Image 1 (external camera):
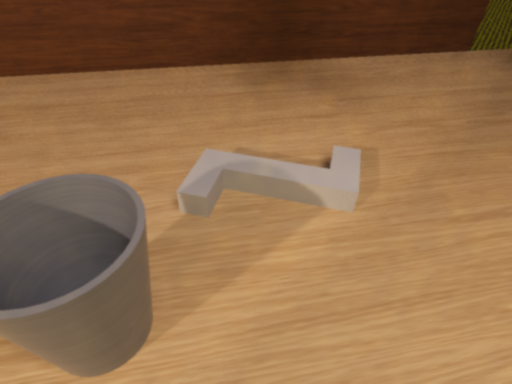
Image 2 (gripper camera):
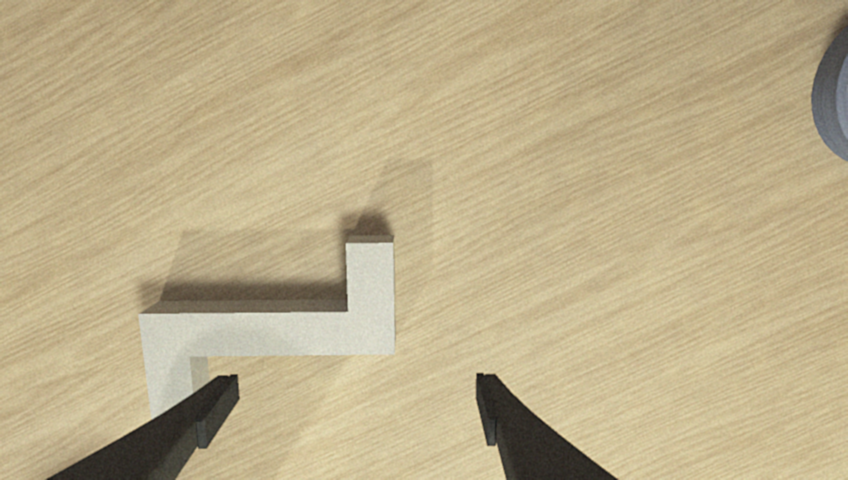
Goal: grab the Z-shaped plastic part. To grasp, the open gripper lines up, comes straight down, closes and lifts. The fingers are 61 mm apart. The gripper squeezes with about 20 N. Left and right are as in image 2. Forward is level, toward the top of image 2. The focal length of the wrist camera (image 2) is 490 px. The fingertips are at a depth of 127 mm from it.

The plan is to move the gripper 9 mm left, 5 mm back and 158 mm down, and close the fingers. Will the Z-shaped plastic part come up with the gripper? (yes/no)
yes
